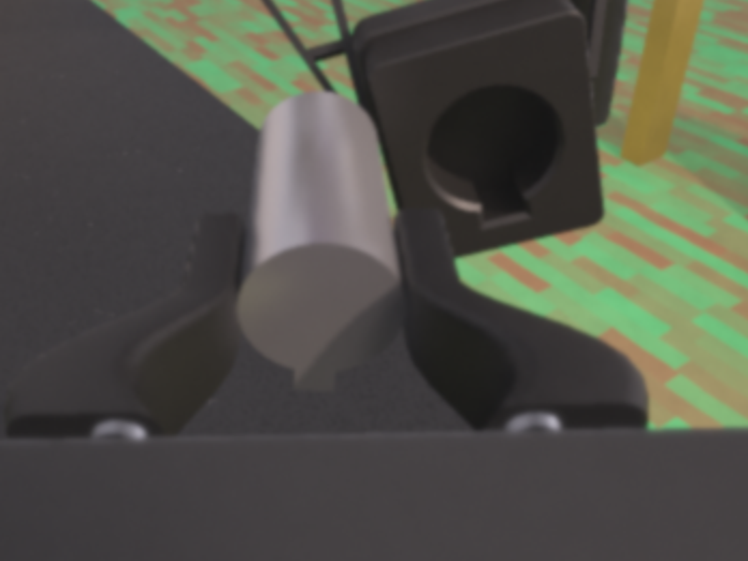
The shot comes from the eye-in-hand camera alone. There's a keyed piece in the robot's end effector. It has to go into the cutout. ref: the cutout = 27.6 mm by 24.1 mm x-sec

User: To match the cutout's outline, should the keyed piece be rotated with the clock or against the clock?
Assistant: against
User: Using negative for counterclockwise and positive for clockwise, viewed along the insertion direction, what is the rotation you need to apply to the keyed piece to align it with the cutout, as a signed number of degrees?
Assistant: -20°
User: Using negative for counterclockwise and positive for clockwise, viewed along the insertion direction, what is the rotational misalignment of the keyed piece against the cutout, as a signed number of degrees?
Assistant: +20°
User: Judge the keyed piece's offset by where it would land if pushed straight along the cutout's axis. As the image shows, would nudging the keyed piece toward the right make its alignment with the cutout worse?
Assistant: No
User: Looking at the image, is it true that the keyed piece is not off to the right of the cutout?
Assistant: Yes
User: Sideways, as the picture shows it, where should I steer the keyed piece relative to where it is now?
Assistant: Further right
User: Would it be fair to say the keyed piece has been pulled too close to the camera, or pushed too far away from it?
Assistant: pulled
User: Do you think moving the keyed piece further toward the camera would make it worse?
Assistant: Yes
